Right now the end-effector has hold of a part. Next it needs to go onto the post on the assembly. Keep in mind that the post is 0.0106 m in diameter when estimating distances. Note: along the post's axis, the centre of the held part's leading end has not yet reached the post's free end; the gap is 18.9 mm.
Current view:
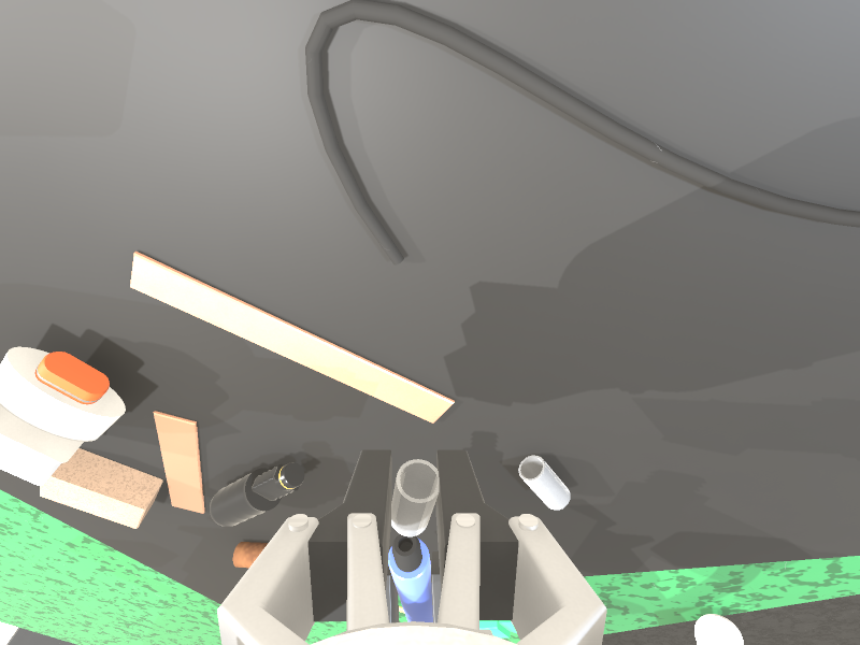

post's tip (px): (405, 544)
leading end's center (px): (409, 516)
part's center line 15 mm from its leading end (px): (414, 498)
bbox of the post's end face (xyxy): [394, 532, 416, 556]
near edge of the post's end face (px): (407, 555)
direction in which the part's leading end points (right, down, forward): [-0.12, 0.69, 0.72]
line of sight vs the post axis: 21 degrees
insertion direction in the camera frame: [0.07, 0.72, 0.69]
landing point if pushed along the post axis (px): (413, 538)
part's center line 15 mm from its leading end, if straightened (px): (405, 495)
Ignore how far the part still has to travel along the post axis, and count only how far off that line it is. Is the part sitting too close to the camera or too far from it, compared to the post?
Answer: Too far
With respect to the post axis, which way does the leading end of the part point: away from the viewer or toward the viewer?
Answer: away
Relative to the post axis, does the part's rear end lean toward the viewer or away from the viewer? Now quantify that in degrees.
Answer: 5 degrees toward
